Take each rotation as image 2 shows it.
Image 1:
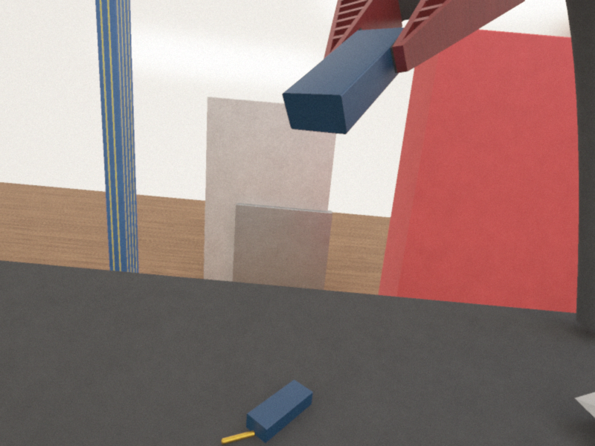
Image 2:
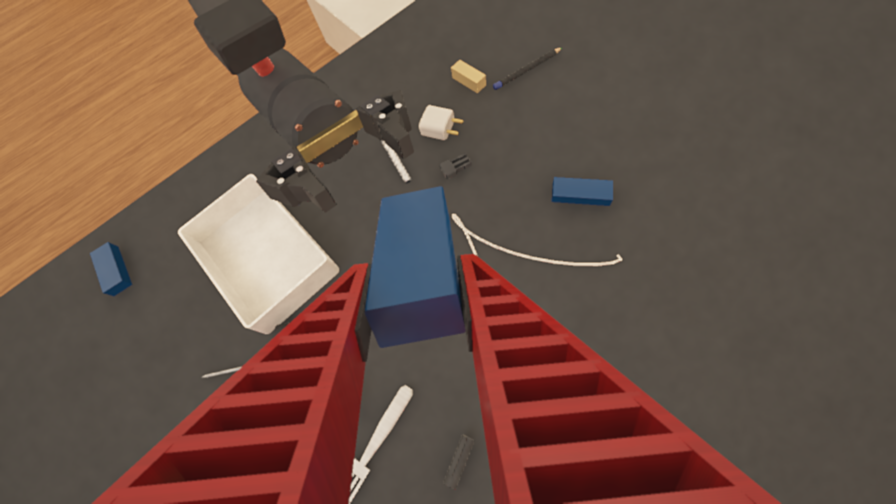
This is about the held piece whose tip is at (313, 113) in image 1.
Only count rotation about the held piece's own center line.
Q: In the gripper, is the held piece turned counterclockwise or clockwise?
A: counterclockwise
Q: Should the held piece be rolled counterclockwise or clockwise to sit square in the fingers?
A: clockwise
